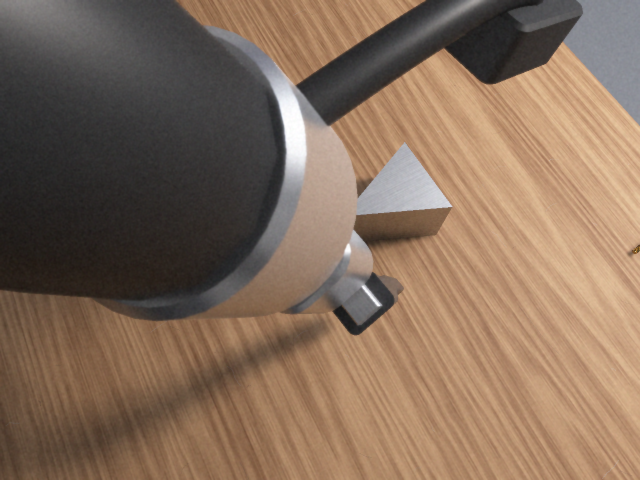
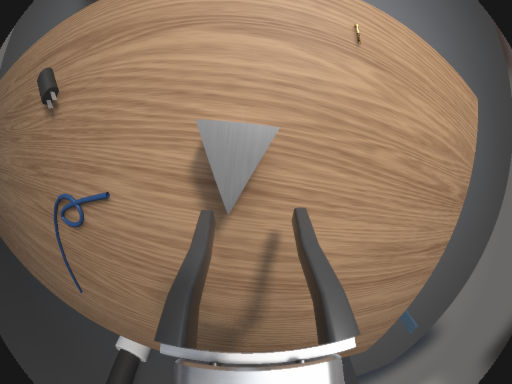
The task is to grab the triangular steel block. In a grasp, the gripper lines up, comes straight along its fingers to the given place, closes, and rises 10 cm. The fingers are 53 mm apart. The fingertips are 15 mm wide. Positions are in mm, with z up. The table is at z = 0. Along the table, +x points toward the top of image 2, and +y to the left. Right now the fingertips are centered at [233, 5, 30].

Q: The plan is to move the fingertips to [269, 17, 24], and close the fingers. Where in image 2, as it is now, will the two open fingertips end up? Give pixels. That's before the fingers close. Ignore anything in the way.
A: [194, 164] and [274, 161]

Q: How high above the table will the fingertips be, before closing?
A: 24 mm

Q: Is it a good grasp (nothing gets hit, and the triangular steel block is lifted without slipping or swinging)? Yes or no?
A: Yes

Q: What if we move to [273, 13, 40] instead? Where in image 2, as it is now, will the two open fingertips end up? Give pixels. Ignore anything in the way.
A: [193, 161] and [286, 158]

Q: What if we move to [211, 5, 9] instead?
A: [221, 231] and [285, 229]

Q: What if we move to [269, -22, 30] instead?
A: [252, 164] and [333, 164]

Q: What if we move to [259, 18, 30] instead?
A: [191, 181] and [273, 179]
